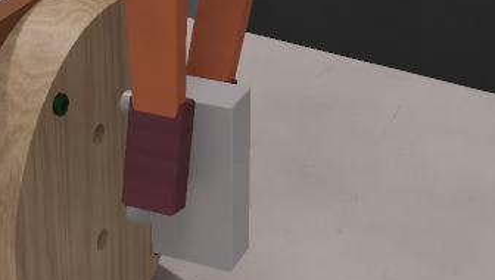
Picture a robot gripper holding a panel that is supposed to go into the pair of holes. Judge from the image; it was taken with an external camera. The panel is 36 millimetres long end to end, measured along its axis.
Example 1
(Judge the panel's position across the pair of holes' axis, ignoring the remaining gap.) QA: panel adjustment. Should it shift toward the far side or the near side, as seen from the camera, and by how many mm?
Far side, 14.6 mm
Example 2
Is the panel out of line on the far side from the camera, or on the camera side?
On the camera side, 14.6 mm.
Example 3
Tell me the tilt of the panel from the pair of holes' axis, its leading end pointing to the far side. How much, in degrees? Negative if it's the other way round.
0.0
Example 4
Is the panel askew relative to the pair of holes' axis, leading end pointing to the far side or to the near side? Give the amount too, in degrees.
0.0°
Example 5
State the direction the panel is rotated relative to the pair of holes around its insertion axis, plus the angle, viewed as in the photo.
counterclockwise, 3.3°
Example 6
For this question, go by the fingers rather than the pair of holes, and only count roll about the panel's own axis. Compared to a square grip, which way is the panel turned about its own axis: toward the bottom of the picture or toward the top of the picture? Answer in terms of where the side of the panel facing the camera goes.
down
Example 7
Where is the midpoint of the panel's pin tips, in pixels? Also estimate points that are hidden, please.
(126, 157)
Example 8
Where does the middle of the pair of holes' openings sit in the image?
(100, 188)
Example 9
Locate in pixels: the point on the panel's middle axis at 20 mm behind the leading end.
(189, 171)
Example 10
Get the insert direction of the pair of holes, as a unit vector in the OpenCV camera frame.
[-0.89, -0.22, 0.41]
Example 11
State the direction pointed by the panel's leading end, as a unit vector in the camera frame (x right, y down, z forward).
[-0.89, -0.22, 0.41]
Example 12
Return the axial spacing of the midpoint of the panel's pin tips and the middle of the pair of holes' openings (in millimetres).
12.8 mm
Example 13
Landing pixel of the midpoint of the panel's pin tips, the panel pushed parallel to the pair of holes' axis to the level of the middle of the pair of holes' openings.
(88, 148)
